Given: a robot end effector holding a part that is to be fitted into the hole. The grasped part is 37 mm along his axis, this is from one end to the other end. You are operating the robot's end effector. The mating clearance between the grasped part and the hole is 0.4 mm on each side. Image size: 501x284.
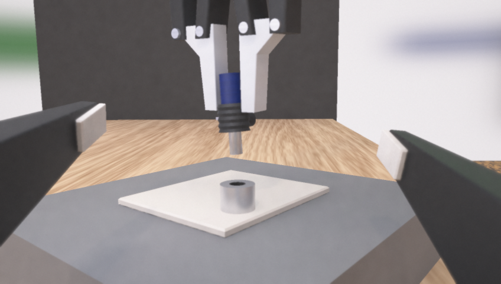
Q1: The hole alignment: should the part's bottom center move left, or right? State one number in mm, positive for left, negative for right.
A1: -0.3
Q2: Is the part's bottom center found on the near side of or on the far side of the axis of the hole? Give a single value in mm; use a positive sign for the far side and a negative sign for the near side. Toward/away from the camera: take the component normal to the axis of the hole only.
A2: +7.0
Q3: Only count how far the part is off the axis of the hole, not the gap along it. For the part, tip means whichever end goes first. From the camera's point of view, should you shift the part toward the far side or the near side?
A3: The near side
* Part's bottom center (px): (236, 154)
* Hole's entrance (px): (237, 183)
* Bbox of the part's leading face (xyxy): [230, 153, 242, 154]
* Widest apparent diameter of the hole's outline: 15 px
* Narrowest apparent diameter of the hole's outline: 4 px
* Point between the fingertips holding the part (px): (235, 109)
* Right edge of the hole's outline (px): (244, 183)
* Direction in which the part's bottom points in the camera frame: [0.07, 0.99, 0.09]
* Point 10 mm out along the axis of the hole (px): (237, 161)
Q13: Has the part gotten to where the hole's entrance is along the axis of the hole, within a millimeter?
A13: No
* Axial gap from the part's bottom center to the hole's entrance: 12.4 mm
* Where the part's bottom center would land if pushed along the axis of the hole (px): (236, 180)
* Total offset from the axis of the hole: 7.1 mm
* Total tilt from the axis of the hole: 5 deg
